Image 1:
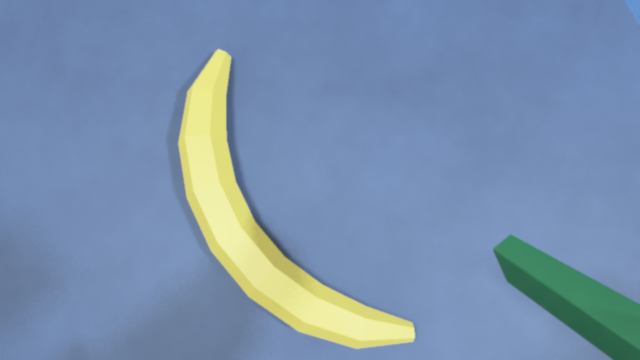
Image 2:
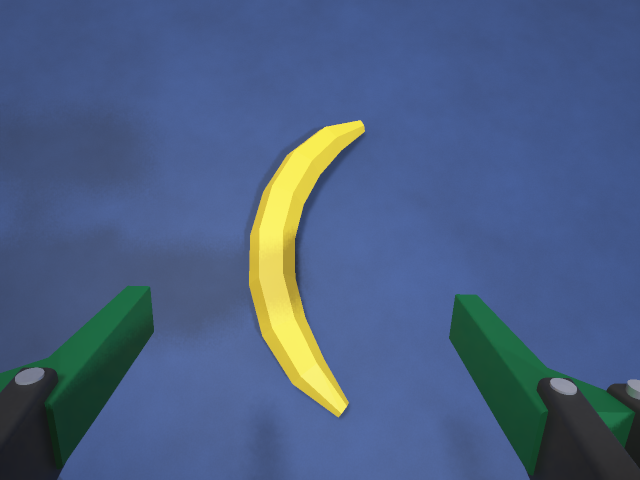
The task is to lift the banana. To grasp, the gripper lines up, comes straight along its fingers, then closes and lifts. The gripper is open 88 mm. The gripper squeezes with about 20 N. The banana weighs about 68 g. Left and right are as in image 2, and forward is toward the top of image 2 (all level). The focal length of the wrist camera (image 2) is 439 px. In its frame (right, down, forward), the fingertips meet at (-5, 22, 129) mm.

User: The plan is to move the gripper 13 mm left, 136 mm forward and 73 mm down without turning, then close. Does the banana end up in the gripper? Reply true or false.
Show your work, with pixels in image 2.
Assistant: Open fingertips: (204, 98) and (360, 105)
Their height above the table: 52 mm
Way in: clear.
Between the pads: nothing. They close 38 mm to the side of it.
Answer: false

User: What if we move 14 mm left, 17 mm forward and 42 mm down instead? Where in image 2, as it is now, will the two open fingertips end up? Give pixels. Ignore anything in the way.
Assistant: (154, 291) and (378, 297)

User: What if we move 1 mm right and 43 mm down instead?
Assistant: (189, 335) and (418, 340)
